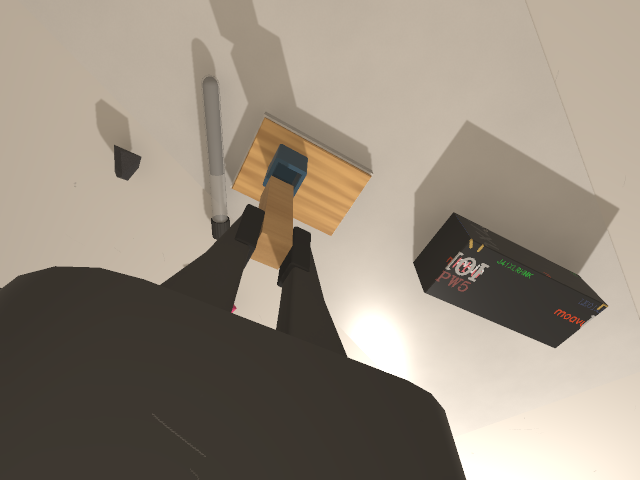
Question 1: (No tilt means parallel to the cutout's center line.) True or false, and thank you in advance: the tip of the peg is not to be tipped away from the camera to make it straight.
True

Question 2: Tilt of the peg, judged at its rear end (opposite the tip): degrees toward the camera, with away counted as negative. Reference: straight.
3°

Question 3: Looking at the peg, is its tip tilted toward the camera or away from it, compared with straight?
away

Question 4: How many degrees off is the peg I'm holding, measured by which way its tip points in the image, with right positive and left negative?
-3°

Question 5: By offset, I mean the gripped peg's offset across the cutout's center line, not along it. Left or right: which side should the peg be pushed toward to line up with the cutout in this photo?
right

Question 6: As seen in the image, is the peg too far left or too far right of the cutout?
Too far left

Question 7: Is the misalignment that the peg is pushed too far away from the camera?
Yes

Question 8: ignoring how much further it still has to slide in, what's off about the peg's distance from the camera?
it's too far

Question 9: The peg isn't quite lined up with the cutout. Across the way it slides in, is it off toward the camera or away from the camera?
away
